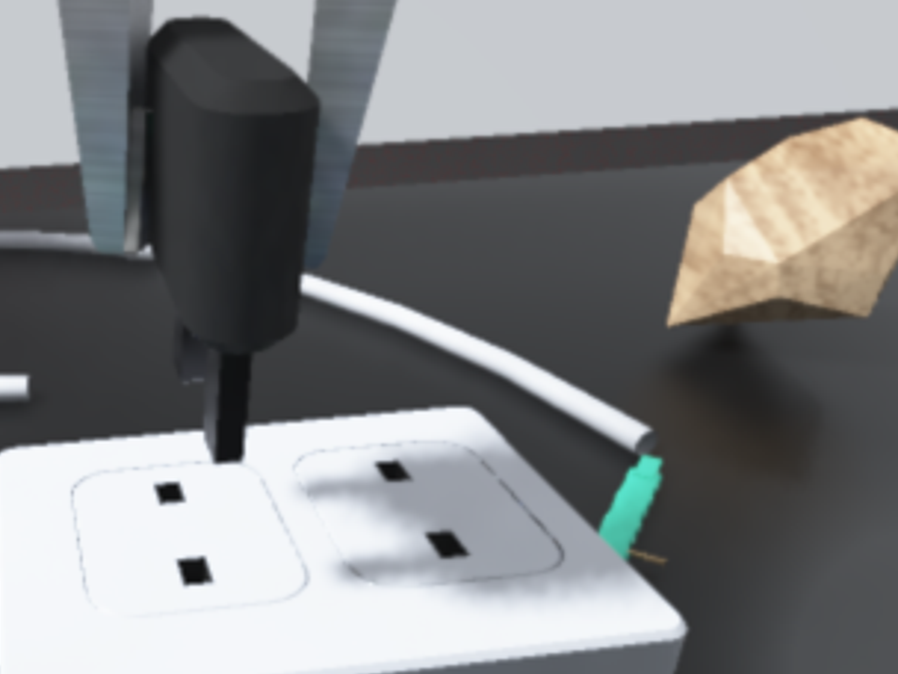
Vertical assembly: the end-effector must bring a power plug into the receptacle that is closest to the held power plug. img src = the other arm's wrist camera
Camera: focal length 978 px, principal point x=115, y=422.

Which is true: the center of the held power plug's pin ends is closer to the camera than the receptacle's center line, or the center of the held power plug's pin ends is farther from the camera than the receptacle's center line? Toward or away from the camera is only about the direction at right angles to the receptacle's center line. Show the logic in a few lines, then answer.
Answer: Tip at x=205, y=410, receptacle at x=181, y=529
Gap along the axis ≈ 23.0 mm
Pushed straight in, it lands at x=205, y=544
Its miss has a component of 15.4 px closer to the camera
Scale that way ≈ 3.68 px/mm
Offset = 15.4 / 3.68 = 4.2 mm
So: Closer
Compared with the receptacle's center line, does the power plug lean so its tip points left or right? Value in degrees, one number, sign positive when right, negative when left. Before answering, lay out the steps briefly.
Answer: Tip at x=205, y=410
30 mm back along its center line: x=215, y=205
If it were straight, that would be at x=205, y=200
The difference has a component of 9.7 px right
At about 7.95 px/mm, that's 9.7 / 7.95 = 1.2 mm
Its upper end leans asin(1.2 / 30) = 2° that way, so its tip points left
So: -2
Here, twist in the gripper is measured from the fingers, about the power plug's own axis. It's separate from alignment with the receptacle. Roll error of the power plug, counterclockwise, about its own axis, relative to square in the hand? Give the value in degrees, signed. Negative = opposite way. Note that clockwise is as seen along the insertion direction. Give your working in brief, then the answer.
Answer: Across its tip, its midline runs from x=191, y=411 to x=219, y=409
Square in the fingers, that would run from x=191, y=408 to x=219, y=411
So it's rolled about 20° counterclockwise
So: +20
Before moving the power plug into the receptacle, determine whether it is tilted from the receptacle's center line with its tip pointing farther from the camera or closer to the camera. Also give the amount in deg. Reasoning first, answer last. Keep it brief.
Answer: If it were straight, the power plug would be seen about 63° from end-on
It's seen about 59° from end-on
Its upper end leans 63 - 59 = 4° closer to the camera, so its tip points farther from the camera
So: Farther, 4°
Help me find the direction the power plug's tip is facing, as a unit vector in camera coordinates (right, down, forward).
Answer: [0.01, 0.85, 0.53]
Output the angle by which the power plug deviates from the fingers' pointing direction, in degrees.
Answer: 15°
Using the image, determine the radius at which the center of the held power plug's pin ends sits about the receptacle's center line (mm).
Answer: 5.5 mm
